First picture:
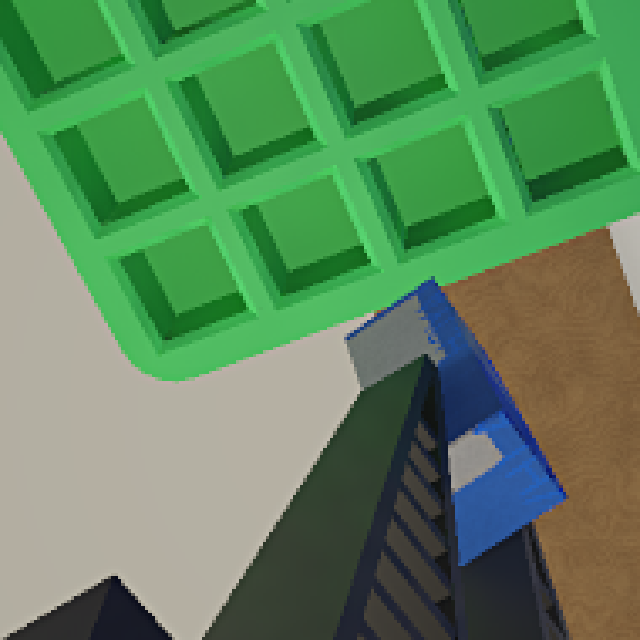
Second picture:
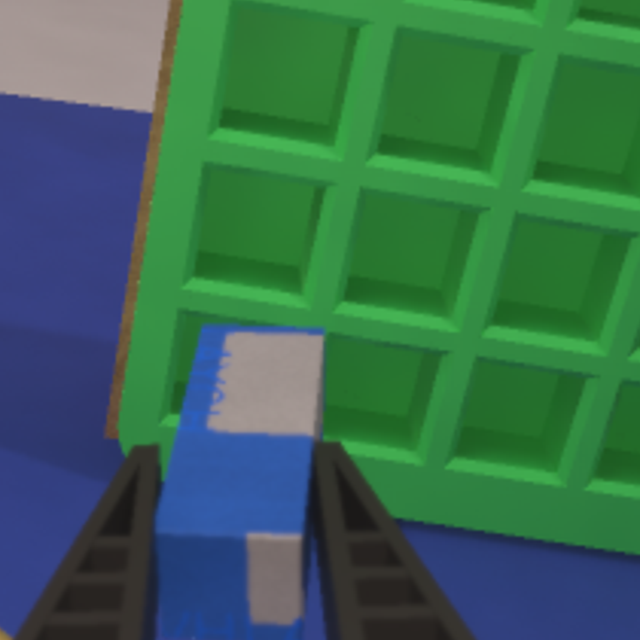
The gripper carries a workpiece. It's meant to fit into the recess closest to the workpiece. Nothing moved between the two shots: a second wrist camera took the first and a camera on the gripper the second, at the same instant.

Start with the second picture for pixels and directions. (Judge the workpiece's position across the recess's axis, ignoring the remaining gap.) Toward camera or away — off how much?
3.8 mm toward the camera.

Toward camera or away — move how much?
3.8 mm away from the camera.

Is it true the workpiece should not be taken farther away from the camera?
No

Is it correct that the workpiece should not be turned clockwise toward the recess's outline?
No

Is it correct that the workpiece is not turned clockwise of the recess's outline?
Yes

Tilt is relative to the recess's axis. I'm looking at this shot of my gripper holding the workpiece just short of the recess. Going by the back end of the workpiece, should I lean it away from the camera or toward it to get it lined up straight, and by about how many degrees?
Toward the camera, 9°

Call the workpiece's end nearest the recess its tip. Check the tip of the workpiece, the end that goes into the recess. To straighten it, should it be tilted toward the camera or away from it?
Away from it

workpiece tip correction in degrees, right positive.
-7

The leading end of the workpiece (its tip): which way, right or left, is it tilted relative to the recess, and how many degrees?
Right, 7°
